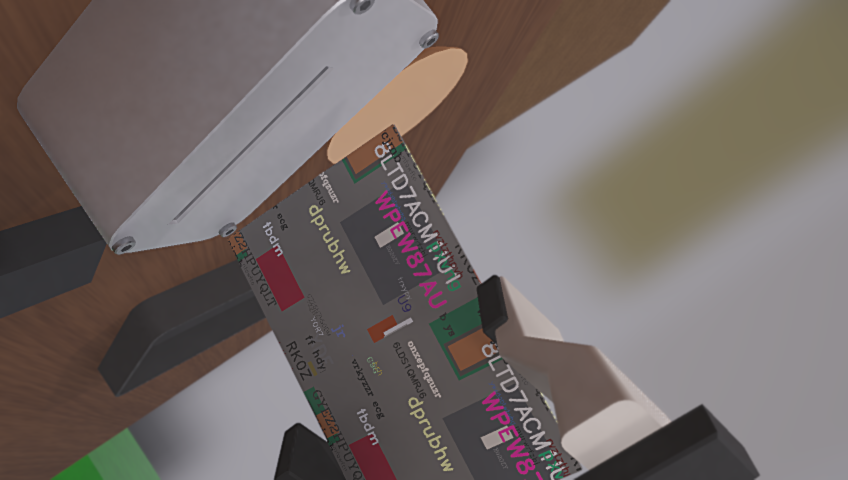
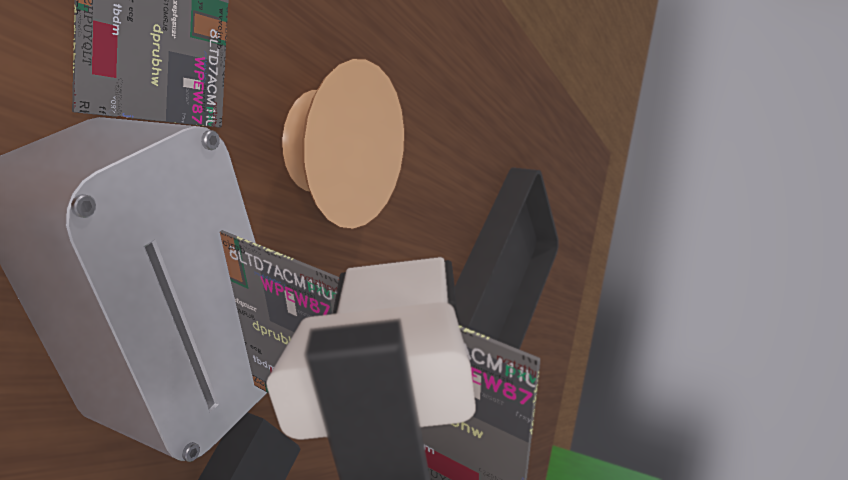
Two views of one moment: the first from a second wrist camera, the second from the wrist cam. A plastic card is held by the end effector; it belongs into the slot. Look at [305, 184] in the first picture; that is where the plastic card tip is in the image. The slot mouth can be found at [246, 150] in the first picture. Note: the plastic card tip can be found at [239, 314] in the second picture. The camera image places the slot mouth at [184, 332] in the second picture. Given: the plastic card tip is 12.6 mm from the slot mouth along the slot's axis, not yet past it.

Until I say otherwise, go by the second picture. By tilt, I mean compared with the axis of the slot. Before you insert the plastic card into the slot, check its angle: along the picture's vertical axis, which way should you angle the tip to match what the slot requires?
Down
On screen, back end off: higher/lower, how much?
Lower, 8°
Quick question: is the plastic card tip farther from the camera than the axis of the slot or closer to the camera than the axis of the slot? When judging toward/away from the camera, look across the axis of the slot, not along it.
Farther
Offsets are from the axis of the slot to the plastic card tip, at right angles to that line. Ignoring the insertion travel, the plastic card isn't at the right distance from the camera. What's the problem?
It's too far from the camera.
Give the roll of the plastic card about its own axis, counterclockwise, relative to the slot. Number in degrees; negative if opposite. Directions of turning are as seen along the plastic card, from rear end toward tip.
0
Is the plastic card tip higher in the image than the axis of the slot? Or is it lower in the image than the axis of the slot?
Higher
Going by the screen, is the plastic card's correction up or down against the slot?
The correction is down on the screen.
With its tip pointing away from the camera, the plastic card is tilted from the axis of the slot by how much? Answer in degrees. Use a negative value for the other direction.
-4
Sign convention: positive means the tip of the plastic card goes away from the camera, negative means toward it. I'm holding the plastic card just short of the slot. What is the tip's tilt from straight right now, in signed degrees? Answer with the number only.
-4
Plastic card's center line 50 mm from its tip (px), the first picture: [402, 369]
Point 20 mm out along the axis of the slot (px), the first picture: [295, 218]
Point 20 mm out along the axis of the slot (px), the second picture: [237, 349]
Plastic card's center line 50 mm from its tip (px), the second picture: [389, 386]
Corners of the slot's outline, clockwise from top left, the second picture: [146, 247], [153, 243], [216, 403], [210, 409]
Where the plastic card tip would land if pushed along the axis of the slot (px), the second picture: [206, 304]
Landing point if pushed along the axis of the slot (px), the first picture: [276, 144]
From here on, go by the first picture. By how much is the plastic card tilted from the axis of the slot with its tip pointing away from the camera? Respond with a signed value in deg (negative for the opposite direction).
0
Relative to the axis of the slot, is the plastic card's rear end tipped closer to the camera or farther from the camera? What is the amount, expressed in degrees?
0°
